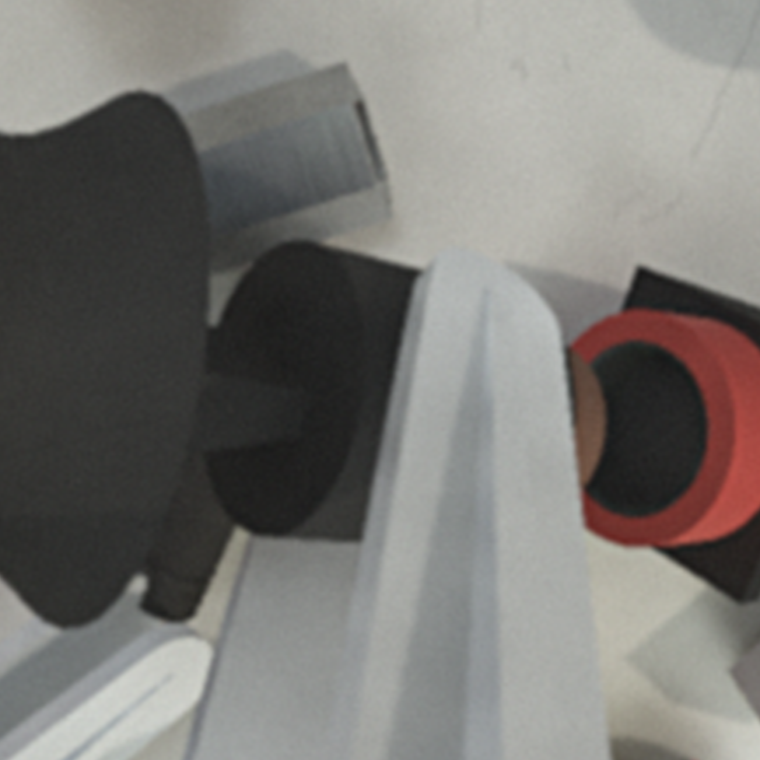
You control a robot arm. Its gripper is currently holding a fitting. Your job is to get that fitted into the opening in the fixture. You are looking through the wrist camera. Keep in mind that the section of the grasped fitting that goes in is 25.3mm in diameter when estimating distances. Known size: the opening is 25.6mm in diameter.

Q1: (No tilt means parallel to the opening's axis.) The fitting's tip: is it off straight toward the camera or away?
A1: Toward, by 3.9°.

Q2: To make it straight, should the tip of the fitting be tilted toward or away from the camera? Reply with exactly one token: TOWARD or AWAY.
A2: AWAY

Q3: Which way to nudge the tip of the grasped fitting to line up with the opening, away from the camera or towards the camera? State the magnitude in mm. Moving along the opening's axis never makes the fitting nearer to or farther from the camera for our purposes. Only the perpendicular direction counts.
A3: Towards, 2.6 mm

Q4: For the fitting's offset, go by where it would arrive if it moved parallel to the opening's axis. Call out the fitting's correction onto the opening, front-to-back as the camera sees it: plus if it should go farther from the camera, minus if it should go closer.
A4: -2.6 mm

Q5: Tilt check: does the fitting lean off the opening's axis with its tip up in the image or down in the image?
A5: Down

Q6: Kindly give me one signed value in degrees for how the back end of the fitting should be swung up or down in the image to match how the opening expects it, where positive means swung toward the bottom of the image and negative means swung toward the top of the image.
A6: +5.6°
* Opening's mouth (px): (633, 429)
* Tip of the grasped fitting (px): (541, 428)
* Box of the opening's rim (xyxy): [569, 346, 703, 511]
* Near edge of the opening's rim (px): (703, 429)
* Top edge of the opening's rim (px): (633, 346)
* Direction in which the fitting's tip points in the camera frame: [0.70, 0.14, 0.70]
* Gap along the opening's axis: 18.9 mm
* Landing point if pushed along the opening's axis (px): (619, 429)
